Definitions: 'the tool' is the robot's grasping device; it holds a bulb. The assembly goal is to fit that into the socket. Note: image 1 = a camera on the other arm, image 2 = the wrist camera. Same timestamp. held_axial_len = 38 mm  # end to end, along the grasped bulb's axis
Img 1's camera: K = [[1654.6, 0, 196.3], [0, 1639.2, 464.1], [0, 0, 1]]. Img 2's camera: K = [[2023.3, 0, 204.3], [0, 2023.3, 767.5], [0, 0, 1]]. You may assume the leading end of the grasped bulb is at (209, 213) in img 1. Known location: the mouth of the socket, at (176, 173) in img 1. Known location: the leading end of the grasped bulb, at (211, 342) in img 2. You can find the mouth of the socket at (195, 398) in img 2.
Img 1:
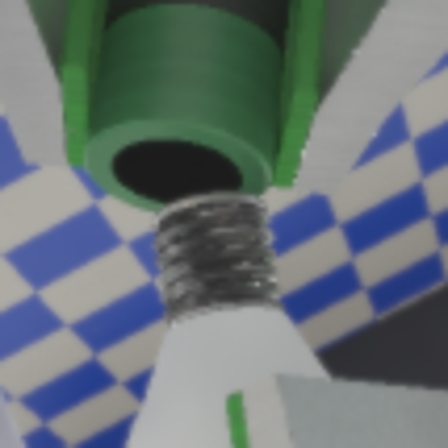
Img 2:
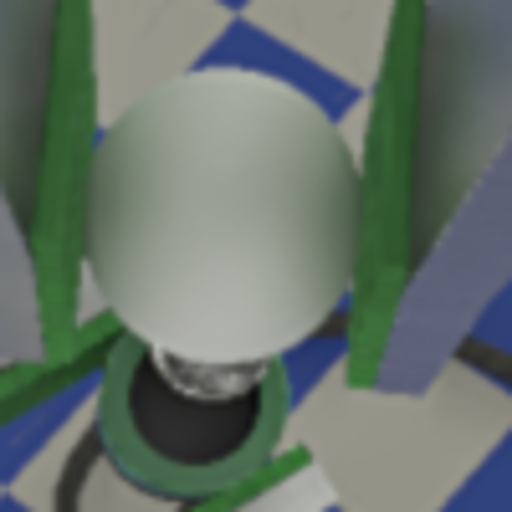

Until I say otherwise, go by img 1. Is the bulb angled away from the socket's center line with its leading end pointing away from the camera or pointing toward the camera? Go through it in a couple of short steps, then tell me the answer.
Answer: If it were straight, the bulb would be seen about 62° from end-on
It's seen about 69° from end-on
Its tail end leans 69 - 62 = 7° away from the camera, so its leading end points toward the camera
=> toward
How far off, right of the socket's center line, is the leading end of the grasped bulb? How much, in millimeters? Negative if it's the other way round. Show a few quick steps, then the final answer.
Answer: Leading end at (209, 213), socket at (176, 173)
Gap along the axis ≈ 1.7 mm
Pushed straight in, it lands at (211, 198)
Its miss has a component of 37.3 px right
Scale that way ≈ 10.29 px/mm
Offset = 37.3 / 10.29 = 3.6 mm
=> 3.6
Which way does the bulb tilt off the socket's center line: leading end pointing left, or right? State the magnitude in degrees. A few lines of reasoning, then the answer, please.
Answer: Leading end at (209, 213)
10 mm back along its center line: (223, 308)
If it were straight, that would be at (197, 304)
The difference has a component of 26.5 px right
At about 10.38 px/mm, that's 26.5 / 10.38 = 2.6 mm
Its tail end leans asin(2.6 / 10) = 15° that way, so its leading end points left
=> left, 15°
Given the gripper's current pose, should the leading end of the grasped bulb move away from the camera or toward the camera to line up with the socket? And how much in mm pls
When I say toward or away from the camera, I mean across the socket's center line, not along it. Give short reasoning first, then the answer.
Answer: Leading end at (209, 213), socket at (176, 173)
Gap along the axis ≈ 1.7 mm
Pushed straight in, it lands at (211, 198)
Its miss has a component of 19.8 px away from the camera
Scale that way ≈ 5.05 px/mm
Offset = 19.8 / 5.05 = 3.9 mm
=> toward, 3.9 mm
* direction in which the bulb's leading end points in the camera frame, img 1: [-0.14, -0.97, 0.22]
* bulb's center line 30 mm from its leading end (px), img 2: (224, 197)
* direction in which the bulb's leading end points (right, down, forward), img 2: [-0.03, 0.18, 0.98]
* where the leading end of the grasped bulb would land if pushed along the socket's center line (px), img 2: (210, 344)
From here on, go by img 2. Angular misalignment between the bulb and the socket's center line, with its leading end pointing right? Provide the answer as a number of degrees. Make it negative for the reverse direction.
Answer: 2
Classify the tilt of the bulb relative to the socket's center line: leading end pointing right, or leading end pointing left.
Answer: right
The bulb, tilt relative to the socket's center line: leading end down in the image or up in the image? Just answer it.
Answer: down
